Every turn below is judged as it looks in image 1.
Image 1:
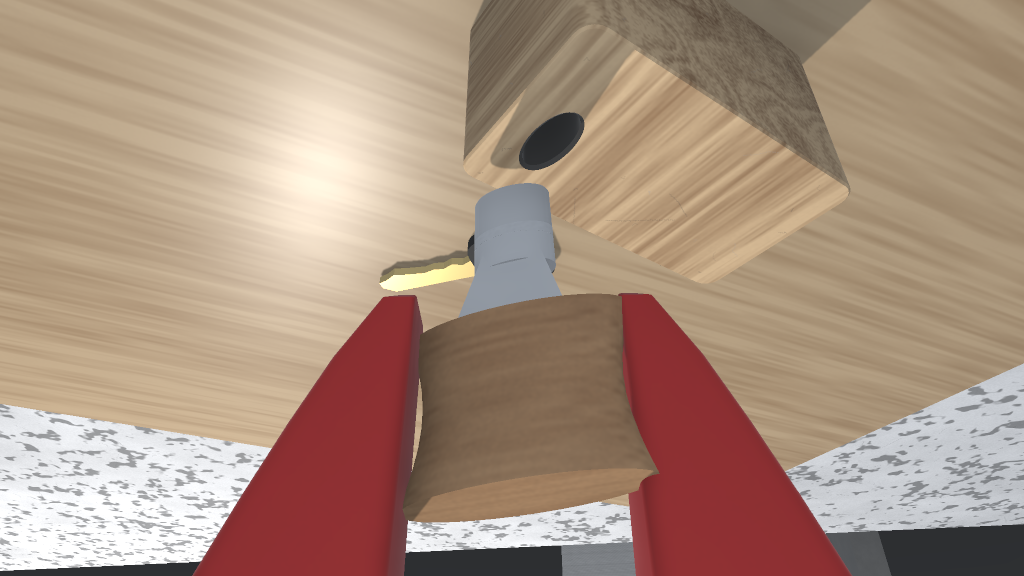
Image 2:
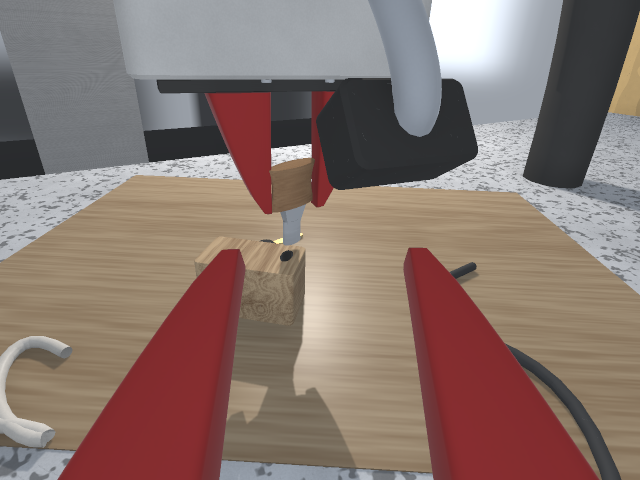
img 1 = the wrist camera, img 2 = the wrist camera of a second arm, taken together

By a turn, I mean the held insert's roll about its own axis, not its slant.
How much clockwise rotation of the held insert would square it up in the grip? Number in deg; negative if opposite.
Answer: +16

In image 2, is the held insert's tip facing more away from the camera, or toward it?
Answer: Away

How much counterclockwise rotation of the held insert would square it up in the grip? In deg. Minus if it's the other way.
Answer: -16

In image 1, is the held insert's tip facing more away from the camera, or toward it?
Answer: Away
